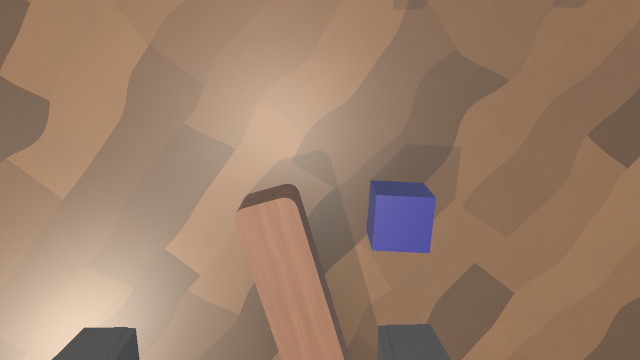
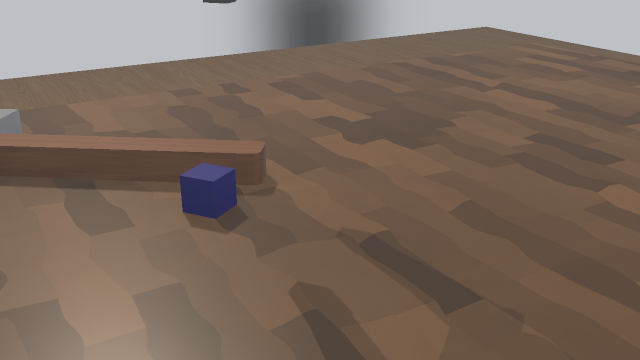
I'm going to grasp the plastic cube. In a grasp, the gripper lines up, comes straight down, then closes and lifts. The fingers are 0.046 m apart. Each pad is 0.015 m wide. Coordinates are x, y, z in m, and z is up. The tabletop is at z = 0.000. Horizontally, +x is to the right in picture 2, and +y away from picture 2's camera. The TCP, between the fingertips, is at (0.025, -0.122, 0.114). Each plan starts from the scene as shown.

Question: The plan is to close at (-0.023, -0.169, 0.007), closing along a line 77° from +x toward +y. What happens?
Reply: The fingers miss it, and close on air.

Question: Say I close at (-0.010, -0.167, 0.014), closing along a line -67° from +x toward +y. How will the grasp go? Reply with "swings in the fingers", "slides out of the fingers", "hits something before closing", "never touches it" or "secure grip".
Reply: slides out of the fingers

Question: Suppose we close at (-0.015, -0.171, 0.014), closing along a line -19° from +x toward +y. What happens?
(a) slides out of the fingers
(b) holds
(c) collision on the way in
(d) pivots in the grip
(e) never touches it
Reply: c

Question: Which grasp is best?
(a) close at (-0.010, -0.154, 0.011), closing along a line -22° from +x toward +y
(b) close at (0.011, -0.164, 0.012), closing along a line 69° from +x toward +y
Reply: (b)

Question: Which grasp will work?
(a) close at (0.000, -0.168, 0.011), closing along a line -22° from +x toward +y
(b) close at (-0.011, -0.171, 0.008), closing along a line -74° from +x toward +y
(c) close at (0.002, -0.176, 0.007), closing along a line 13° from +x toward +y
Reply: (a)

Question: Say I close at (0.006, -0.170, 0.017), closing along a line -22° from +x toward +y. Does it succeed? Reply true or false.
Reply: true

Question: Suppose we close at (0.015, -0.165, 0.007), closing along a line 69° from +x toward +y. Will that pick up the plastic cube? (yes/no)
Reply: yes

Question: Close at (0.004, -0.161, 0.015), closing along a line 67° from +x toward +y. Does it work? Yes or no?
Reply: Yes

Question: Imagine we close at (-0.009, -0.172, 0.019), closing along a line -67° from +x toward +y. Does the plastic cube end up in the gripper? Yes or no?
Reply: No

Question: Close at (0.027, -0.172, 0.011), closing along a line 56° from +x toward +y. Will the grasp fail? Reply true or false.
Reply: true

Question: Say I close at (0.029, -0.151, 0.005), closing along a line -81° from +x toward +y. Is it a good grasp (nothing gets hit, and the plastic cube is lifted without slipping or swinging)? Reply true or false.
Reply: false
